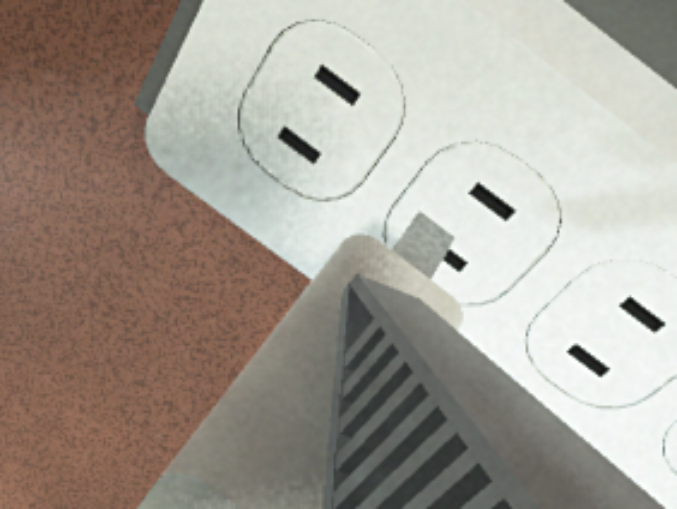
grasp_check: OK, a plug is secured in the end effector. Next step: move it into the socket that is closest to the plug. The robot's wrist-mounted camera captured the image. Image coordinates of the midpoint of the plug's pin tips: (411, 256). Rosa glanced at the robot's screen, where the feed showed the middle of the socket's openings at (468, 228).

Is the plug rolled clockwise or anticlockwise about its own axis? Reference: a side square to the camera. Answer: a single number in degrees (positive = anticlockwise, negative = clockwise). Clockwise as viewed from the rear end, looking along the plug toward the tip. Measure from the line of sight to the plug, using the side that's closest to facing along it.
-6
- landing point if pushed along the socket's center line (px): (441, 202)
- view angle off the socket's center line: 32 degrees

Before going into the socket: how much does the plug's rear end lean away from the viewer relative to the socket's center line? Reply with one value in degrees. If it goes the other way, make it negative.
-1
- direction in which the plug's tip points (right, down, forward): [0.37, -0.55, 0.75]

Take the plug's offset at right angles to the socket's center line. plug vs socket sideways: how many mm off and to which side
6 mm, left

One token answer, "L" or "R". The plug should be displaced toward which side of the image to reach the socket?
R
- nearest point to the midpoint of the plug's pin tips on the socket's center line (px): (441, 284)

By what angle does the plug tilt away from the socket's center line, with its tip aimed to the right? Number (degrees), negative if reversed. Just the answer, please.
2
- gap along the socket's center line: 17 mm

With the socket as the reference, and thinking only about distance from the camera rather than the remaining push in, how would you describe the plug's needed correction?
Further from the camera

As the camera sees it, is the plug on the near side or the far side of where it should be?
the near side
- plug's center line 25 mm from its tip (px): (350, 350)

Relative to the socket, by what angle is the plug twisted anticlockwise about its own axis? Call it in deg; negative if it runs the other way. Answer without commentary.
1
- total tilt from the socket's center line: 2 degrees
